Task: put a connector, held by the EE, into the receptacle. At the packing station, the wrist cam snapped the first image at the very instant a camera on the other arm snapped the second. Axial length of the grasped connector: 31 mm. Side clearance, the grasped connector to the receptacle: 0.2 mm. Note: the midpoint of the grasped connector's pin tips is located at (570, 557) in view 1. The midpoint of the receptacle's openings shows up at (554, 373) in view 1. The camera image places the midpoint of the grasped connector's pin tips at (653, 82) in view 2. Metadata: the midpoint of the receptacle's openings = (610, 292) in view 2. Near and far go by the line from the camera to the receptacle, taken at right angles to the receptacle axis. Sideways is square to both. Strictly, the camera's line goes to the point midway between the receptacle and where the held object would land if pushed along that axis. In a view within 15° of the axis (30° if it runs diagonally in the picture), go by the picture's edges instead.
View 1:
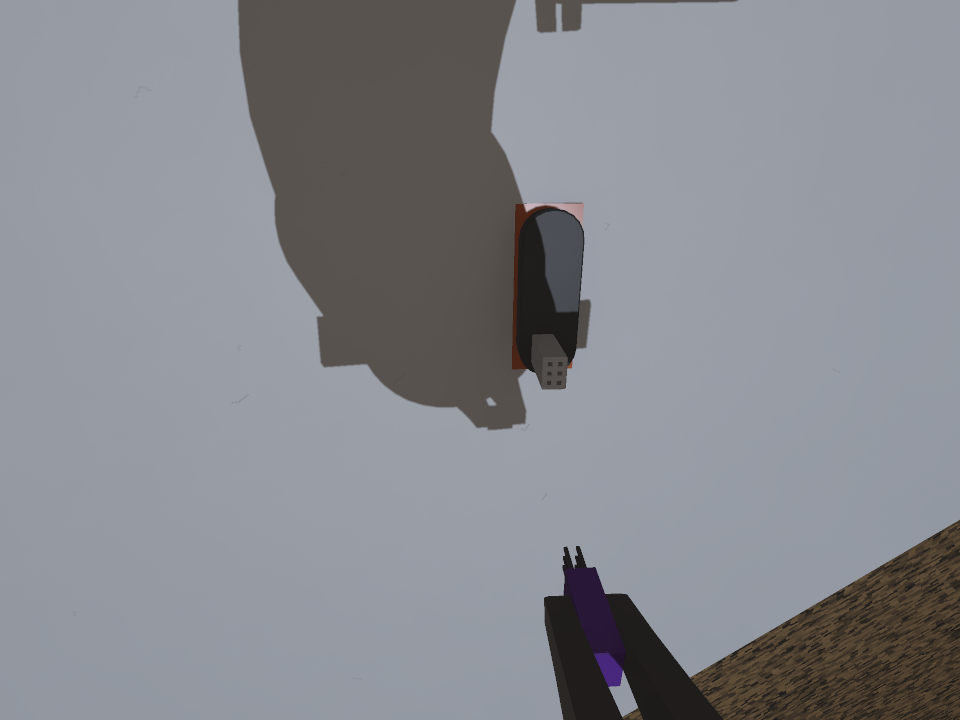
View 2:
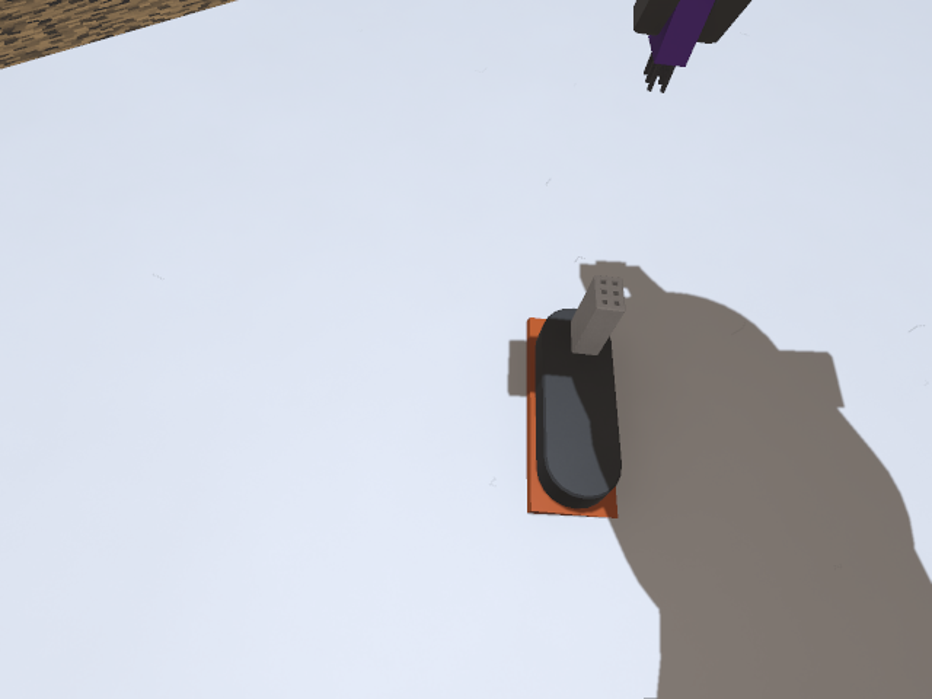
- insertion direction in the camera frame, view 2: [-0.13, 0.50, 0.85]
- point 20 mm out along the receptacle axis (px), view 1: (567, 400)
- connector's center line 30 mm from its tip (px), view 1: (604, 667)
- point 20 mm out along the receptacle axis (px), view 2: (635, 247)
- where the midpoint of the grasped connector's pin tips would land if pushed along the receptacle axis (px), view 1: (546, 471)

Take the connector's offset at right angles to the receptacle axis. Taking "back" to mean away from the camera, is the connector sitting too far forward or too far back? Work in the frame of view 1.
too far back

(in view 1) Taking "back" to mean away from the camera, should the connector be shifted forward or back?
forward

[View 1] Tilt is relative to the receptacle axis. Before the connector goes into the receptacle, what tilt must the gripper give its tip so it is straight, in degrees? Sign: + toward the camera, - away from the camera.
-2°
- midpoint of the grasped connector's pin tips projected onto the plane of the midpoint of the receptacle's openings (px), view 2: (604, 192)
